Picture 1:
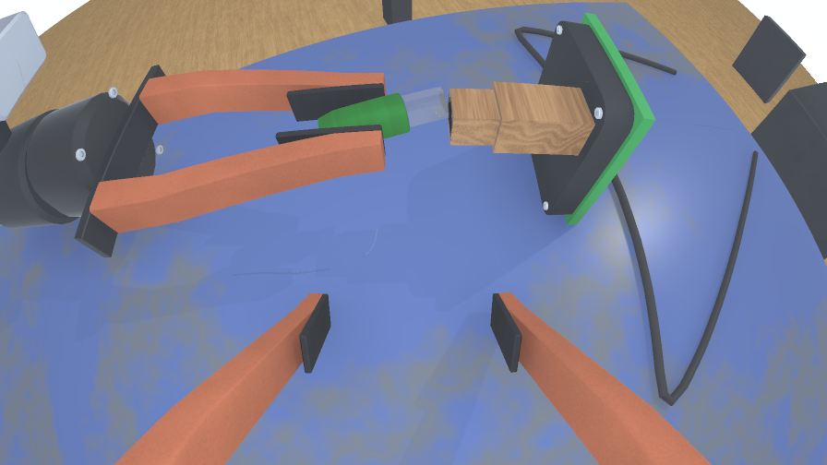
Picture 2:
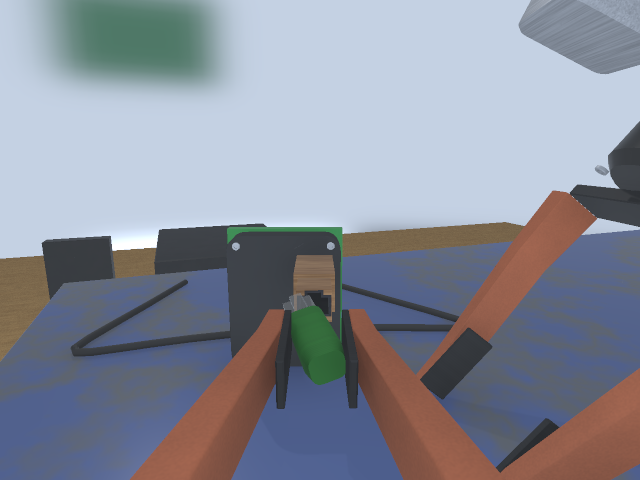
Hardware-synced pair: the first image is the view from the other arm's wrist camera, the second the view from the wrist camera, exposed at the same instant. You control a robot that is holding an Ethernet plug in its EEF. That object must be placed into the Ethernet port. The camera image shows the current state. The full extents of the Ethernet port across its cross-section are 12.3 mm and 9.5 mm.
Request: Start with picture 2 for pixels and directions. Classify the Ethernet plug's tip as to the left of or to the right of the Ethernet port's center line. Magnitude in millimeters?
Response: Left, 6.9 mm

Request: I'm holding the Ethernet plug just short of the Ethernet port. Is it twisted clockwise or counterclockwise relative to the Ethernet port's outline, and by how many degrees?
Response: Counterclockwise, 14 degrees.

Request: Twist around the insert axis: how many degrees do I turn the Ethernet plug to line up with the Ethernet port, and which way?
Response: 14°, clockwise

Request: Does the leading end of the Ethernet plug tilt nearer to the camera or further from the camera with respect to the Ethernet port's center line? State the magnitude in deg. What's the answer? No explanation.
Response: Nearer, 3°

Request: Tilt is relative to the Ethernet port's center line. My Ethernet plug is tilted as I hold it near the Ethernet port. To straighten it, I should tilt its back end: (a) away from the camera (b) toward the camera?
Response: b
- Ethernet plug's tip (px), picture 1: (443, 102)
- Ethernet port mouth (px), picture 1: (450, 116)
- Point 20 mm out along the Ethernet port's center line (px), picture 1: (394, 117)
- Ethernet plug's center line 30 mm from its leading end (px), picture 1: (364, 122)
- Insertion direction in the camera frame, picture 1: [1.00, -0.02, 0.00]
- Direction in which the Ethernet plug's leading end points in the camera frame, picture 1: [0.96, -0.27, 0.05]
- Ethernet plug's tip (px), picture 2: (297, 305)
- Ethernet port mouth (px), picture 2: (314, 305)
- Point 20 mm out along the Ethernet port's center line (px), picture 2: (313, 325)
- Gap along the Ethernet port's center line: 1.8 mm
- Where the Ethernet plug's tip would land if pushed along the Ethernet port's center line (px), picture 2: (297, 304)
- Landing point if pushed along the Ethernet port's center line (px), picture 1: (448, 102)

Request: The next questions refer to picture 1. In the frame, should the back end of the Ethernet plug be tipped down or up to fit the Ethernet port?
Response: up

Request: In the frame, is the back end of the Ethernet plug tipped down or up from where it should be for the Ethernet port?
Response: down

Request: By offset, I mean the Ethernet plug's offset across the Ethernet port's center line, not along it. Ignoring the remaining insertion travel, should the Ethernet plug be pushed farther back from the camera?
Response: No.

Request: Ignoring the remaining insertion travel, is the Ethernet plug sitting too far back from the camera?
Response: Yes.
